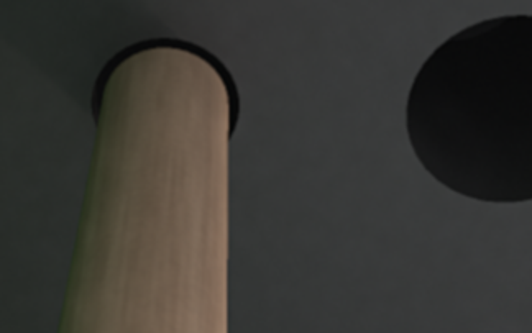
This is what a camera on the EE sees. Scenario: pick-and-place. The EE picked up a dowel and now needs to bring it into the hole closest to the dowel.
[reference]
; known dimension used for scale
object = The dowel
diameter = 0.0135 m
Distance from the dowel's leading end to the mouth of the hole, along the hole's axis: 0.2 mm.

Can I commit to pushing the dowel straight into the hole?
Yes. It's lined up and straight, so push it straight in.
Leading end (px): (165, 105)
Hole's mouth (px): (165, 105)
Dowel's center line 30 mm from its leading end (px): (150, 258)
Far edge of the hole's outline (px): (158, 170)
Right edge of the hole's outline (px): (239, 113)
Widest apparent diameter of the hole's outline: 149 px
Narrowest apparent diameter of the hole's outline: 132 px
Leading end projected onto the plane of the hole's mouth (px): (165, 104)
